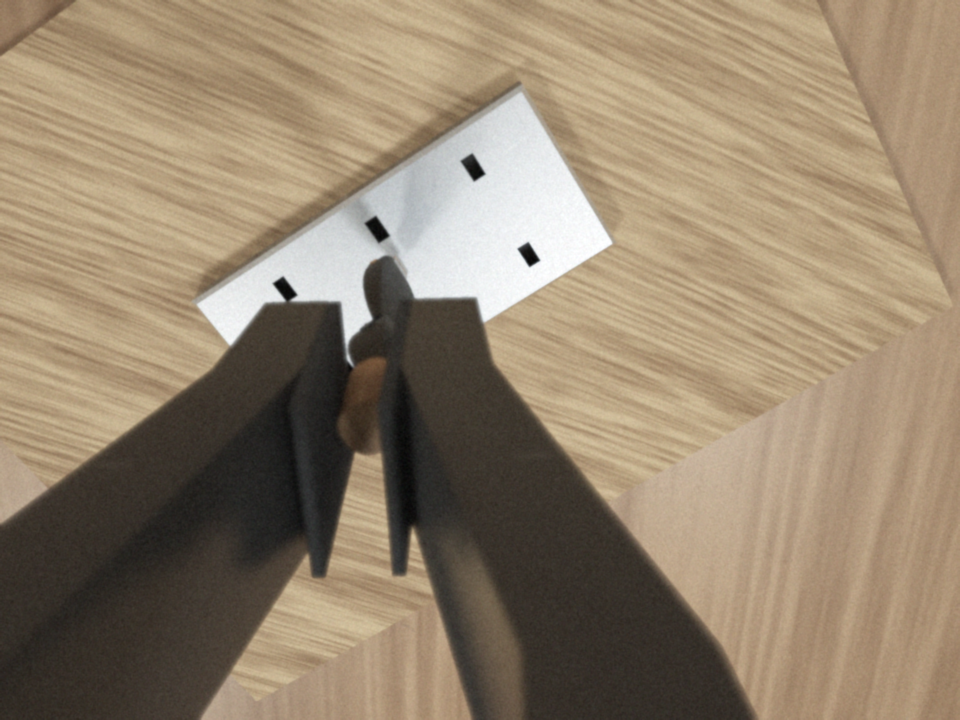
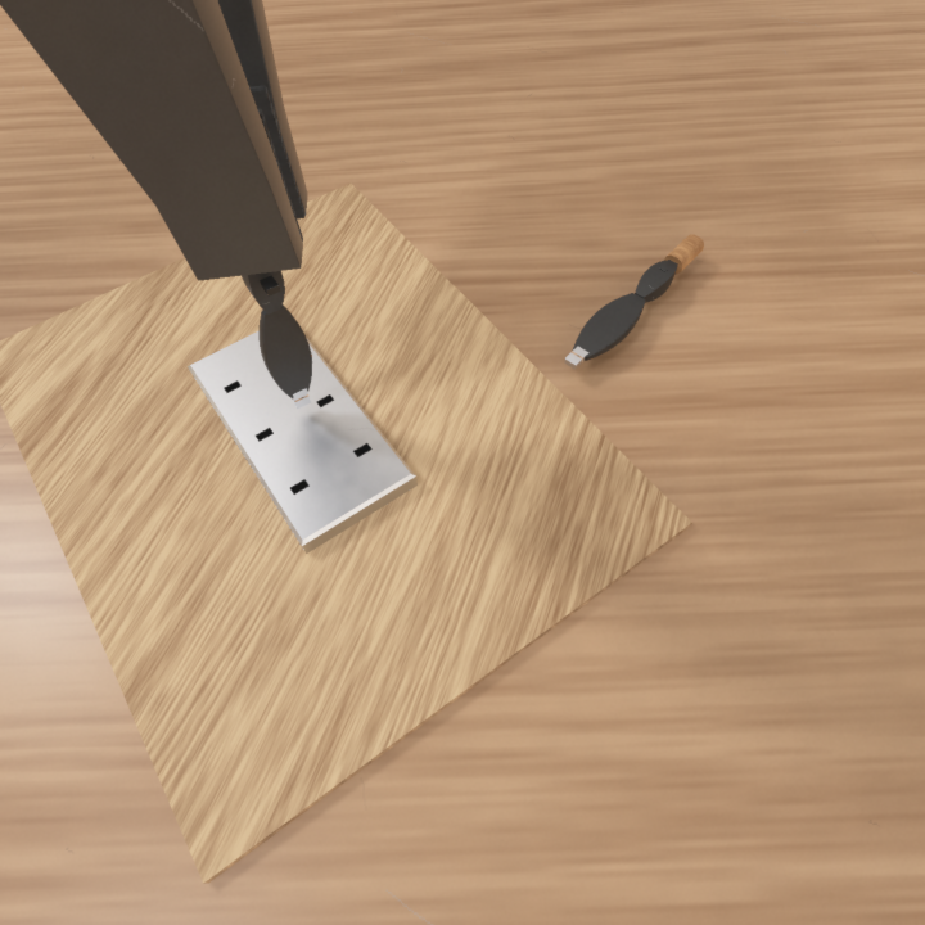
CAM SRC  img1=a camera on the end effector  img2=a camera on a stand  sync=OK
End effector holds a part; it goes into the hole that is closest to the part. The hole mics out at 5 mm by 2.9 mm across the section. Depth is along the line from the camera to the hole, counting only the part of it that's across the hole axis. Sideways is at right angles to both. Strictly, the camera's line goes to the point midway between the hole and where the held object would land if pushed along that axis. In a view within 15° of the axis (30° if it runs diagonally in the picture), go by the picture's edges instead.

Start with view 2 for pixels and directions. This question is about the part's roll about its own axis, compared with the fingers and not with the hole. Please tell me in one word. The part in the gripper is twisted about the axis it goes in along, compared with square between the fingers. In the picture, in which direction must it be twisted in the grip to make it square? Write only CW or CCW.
CW
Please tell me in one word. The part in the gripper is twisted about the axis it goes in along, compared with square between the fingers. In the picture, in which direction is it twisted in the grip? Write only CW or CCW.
CCW
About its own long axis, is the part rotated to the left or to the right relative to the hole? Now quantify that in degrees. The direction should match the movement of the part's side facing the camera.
2 deg left
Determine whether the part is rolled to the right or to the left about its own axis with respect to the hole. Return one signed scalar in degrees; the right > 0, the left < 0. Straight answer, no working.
-2
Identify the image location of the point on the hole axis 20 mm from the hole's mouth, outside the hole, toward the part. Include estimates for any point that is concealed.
[311, 358]
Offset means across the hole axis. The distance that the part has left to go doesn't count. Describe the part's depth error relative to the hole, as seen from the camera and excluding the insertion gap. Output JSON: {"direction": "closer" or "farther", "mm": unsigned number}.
{"direction": "closer", "mm": 2}
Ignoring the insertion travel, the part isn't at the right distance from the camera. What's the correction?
Move it farther from the camera.
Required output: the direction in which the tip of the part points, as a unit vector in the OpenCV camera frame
[0.01, 0.56, 0.83]
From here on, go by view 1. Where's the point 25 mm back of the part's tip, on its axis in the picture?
[390, 304]
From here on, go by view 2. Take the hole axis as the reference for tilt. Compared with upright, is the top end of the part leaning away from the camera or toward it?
away
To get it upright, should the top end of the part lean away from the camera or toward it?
toward
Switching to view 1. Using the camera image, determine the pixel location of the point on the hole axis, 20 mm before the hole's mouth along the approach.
[374, 259]
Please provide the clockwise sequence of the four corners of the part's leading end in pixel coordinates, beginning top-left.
[386, 257], [396, 251], [408, 270], [398, 276]
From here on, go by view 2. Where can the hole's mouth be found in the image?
[325, 400]
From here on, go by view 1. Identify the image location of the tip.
[397, 263]
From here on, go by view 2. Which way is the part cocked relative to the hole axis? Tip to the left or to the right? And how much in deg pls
2 deg left
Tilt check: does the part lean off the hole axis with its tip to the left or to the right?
left
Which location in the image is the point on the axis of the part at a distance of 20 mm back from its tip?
[288, 357]
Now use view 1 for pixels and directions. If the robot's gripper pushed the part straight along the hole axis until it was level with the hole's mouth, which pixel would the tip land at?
[397, 257]
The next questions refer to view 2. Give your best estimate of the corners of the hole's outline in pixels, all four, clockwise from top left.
[315, 401], [330, 394], [334, 400], [320, 407]
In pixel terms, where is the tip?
[302, 403]
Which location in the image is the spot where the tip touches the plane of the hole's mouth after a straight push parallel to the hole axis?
[305, 411]
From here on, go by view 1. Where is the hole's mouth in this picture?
[377, 229]
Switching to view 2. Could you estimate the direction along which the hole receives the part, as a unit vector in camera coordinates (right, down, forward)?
[0.03, 0.53, 0.85]
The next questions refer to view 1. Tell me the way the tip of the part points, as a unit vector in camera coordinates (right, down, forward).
[-0.03, -0.37, 0.93]
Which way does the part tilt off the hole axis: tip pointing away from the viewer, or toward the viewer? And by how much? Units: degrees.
1 deg away
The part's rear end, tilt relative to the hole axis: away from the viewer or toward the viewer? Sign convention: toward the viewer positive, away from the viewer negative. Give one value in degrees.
1
